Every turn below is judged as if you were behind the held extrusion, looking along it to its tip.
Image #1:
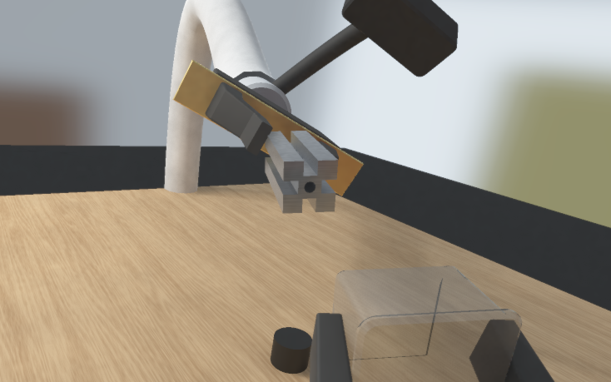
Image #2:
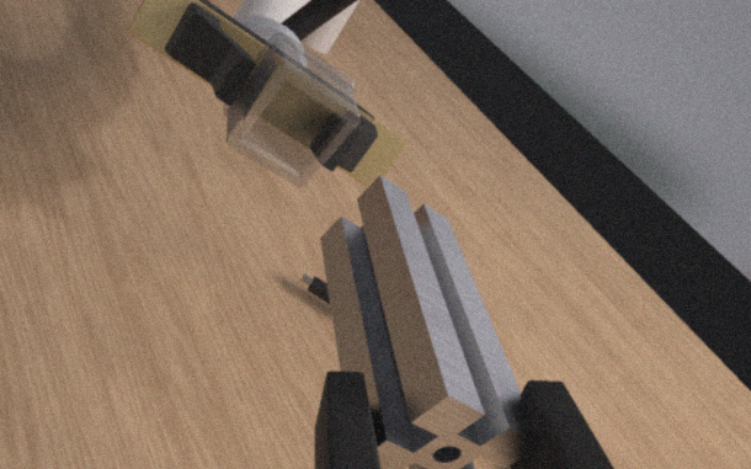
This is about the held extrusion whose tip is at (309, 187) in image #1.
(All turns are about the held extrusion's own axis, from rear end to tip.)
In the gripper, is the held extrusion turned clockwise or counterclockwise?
clockwise
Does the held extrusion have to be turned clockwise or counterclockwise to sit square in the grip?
counterclockwise
